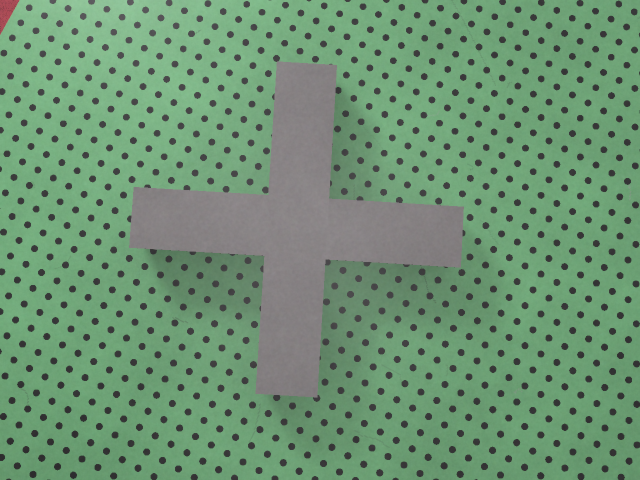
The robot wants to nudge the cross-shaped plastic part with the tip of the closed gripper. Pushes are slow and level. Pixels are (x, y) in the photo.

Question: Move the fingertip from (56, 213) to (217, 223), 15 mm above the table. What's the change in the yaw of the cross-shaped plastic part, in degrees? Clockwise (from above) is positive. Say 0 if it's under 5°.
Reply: 0
